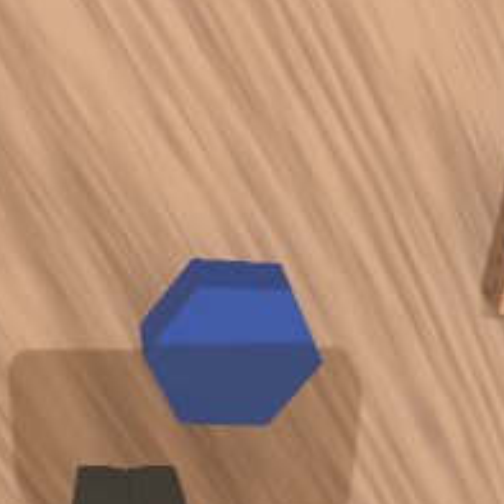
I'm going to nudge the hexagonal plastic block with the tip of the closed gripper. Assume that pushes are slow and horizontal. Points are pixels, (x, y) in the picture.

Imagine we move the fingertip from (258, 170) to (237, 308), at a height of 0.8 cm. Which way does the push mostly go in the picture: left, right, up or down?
down

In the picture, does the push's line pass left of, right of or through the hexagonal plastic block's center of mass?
Through it

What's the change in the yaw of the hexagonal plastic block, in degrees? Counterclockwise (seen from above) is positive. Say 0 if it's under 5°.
0
